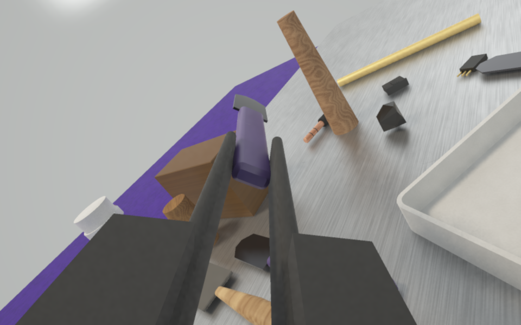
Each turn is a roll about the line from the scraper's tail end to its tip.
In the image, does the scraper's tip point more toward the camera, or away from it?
away
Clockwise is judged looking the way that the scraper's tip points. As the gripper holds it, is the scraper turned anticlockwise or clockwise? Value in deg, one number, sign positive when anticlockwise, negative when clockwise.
-18
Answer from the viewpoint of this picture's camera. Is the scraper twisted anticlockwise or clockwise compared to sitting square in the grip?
clockwise
